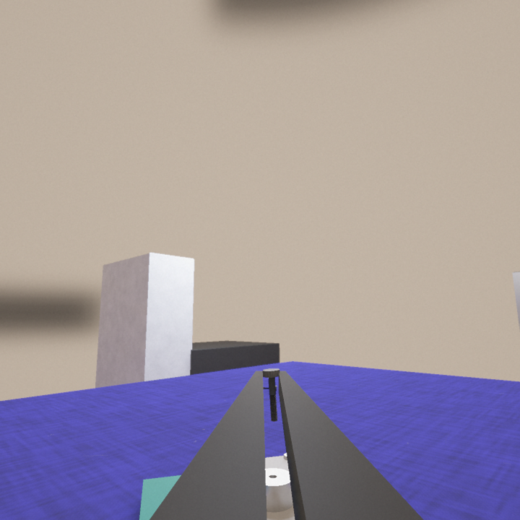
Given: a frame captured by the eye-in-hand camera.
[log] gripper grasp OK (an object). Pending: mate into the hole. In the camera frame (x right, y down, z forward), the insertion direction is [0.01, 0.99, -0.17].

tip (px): (274, 420)
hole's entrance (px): (272, 476)
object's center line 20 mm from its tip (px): (271, 370)
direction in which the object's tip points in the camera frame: [0.06, 0.98, -0.16]
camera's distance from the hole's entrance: 16.6 cm
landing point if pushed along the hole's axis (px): (275, 474)
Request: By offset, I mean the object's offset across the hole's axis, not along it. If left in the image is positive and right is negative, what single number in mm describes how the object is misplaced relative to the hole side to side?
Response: -0.9 mm
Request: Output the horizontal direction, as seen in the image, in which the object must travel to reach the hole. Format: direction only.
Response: left
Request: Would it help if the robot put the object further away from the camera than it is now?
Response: No
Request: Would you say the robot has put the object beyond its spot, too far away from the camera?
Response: Yes
